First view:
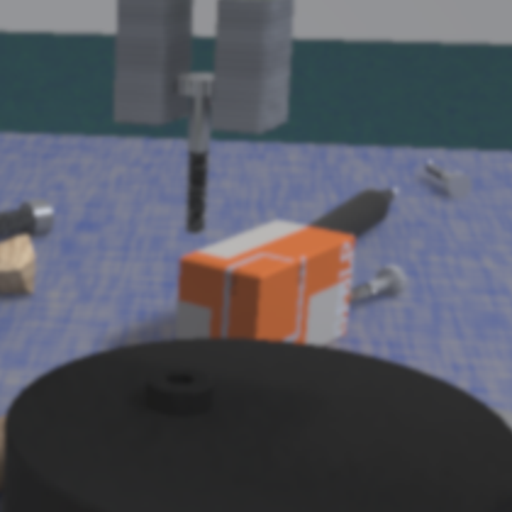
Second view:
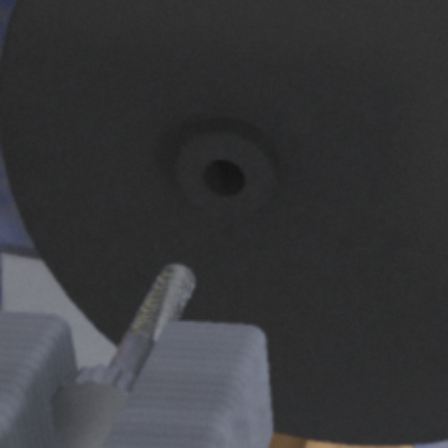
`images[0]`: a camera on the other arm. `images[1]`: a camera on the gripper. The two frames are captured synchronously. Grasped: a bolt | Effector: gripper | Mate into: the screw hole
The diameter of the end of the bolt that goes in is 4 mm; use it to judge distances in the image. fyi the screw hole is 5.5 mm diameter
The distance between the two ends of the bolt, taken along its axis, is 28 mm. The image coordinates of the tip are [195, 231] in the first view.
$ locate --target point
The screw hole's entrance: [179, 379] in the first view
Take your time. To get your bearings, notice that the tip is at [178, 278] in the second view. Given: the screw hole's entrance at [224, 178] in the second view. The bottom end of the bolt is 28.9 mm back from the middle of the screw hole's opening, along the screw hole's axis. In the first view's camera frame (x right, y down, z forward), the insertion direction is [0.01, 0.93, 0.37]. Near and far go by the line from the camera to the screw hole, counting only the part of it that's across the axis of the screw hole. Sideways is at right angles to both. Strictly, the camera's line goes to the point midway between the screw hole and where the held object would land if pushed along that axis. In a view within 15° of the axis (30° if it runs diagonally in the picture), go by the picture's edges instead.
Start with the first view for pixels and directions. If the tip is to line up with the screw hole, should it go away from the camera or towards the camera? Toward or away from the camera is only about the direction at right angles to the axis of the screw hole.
towards
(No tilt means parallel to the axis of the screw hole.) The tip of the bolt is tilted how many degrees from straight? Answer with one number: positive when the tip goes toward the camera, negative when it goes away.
+3°
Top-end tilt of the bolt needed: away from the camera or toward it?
The top end needs tilting 3° toward the camera.
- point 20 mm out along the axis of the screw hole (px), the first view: [185, 279]
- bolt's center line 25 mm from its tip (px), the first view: [200, 95]
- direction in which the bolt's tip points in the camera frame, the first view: [0.01, 0.95, 0.32]
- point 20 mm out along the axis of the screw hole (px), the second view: [191, 254]
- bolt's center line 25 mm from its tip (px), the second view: [111, 402]
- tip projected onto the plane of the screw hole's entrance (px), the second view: [227, 163]
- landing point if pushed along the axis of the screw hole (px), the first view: [187, 376]
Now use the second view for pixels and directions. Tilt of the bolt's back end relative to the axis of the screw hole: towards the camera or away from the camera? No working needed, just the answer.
towards
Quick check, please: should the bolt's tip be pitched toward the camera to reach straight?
Yes
